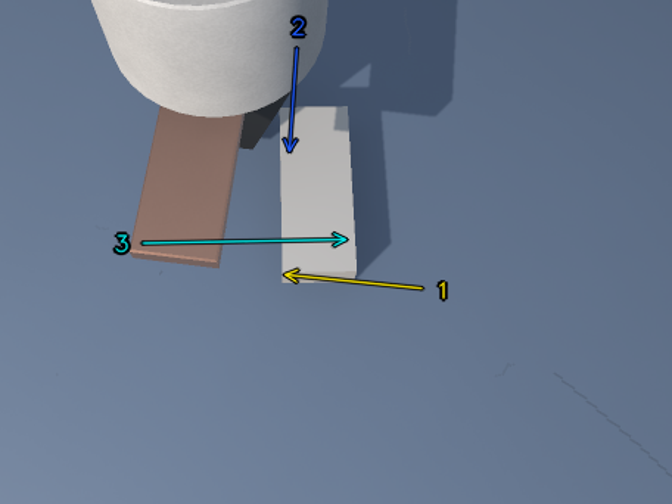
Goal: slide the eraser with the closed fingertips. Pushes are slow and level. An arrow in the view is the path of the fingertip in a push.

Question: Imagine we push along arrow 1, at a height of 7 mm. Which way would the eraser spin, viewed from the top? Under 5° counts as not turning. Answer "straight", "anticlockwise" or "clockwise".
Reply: clockwise
